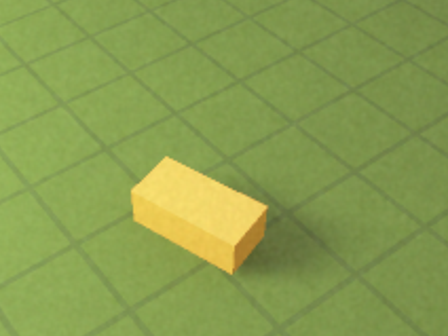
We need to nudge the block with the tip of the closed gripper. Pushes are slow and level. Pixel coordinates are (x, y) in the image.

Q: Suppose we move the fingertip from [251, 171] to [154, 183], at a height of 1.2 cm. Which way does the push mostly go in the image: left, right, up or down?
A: left

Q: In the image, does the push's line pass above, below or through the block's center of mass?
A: Above it

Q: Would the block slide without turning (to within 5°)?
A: No
